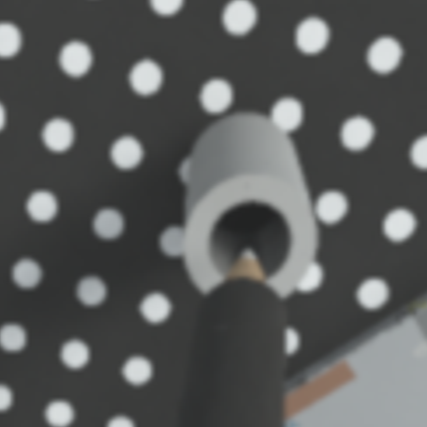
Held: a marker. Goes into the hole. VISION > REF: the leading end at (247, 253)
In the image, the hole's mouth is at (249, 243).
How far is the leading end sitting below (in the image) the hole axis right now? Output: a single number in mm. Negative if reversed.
-0.5

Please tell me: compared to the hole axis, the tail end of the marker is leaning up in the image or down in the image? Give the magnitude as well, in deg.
4 degrees down

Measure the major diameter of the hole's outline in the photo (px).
87

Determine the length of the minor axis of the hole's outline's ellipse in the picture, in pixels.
81

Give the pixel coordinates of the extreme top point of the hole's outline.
(254, 200)

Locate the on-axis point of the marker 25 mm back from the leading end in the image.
(242, 310)

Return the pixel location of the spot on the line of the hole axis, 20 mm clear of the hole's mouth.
(253, 277)

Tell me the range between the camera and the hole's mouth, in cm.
22.5 cm

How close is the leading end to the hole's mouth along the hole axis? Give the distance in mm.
Can't tell exactly when looking along the axis: roughly 2 to 26 mm. A side view would settle it.

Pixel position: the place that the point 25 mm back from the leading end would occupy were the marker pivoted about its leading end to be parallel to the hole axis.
(252, 299)

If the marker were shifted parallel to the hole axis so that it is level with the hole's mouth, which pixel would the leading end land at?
(246, 240)
